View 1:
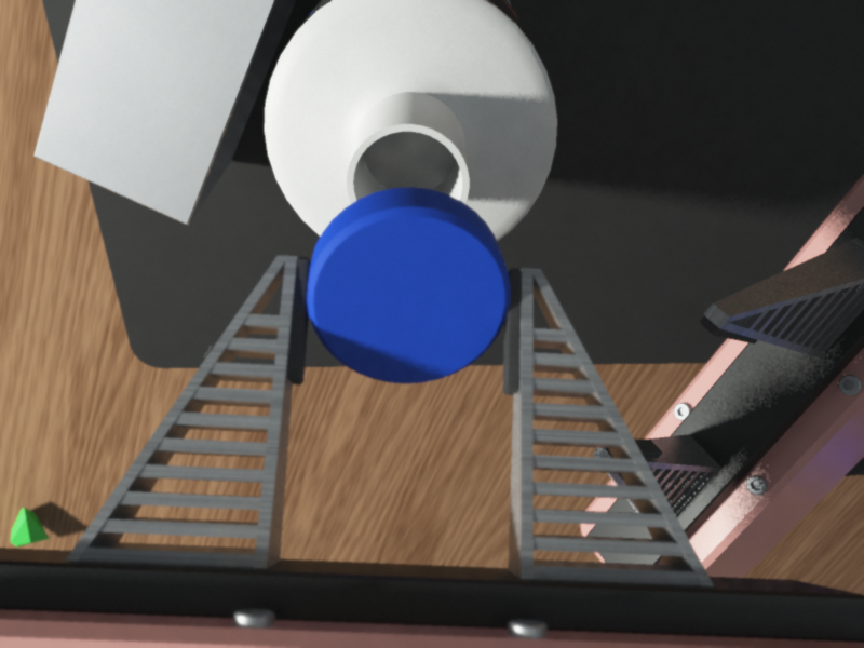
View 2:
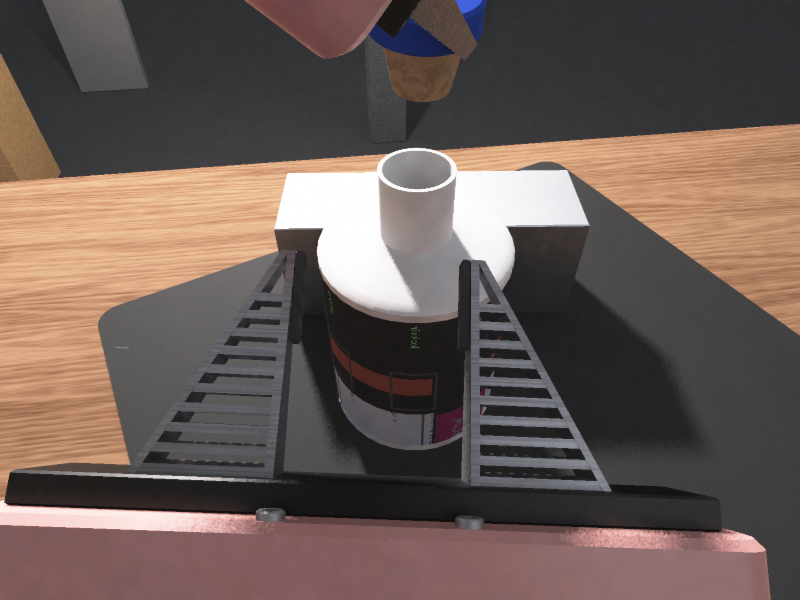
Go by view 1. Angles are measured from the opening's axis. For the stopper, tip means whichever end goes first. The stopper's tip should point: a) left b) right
b
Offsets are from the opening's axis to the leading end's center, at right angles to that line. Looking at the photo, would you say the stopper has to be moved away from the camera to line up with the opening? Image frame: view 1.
Yes
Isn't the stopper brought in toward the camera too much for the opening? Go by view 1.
Yes
